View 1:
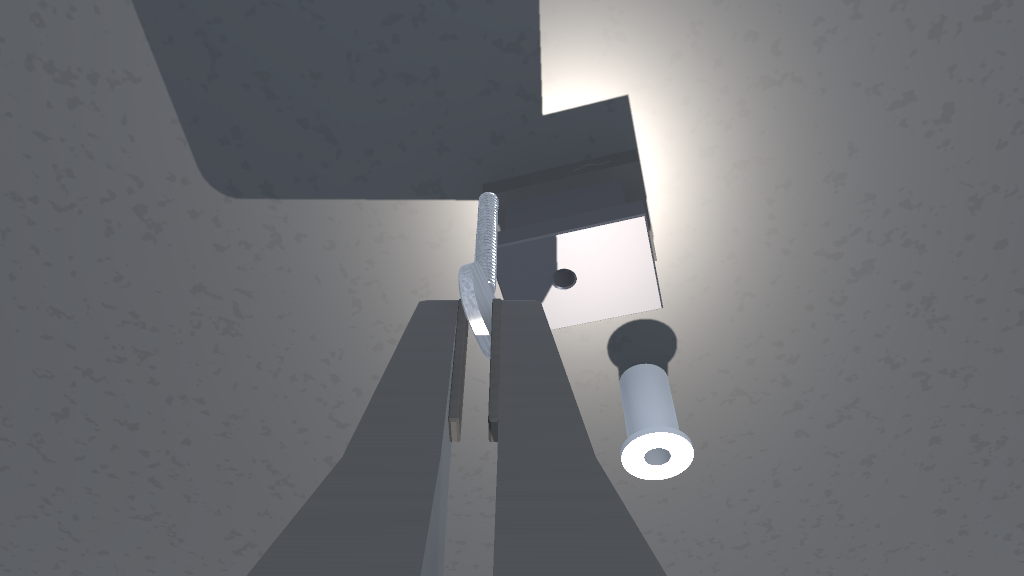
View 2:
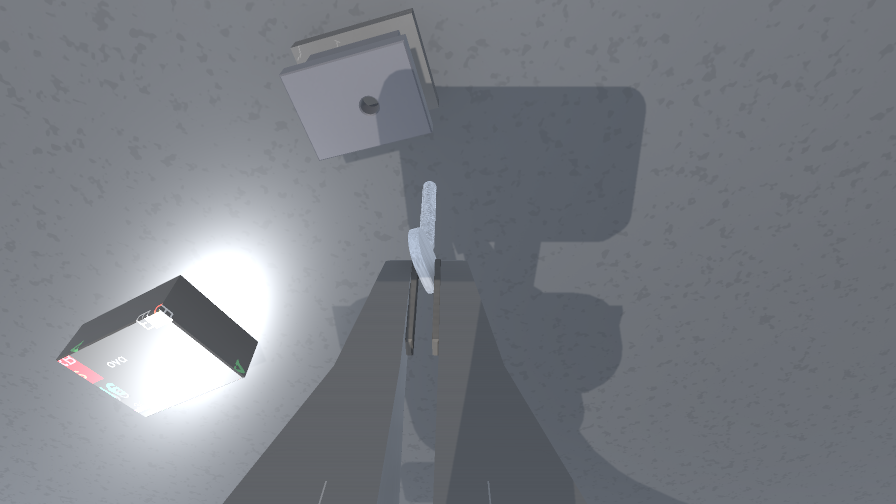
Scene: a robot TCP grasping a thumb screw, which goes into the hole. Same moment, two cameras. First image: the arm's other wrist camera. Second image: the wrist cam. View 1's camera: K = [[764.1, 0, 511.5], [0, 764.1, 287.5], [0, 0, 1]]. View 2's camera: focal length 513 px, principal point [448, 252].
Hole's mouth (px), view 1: [563, 279]
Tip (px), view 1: [488, 199]
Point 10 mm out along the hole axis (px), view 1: [565, 307]
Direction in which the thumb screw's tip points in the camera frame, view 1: [0.00, -0.61, 0.79]
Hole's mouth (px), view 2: [369, 106]
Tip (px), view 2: [429, 186]
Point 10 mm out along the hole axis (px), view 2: [364, 121]
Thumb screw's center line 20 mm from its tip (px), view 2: [427, 226]
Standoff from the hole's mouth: 0.44 cm
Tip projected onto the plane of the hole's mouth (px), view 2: [430, 178]
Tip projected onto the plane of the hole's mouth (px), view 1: [489, 188]
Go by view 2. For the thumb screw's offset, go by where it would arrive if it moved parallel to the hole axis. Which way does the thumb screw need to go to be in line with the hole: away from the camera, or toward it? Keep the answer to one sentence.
It needs to go toward the camera.
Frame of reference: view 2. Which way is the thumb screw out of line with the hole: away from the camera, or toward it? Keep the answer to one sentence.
It is out of line away from the camera.
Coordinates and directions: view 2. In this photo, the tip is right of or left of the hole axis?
Right
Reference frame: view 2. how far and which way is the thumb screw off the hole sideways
19.8 mm right
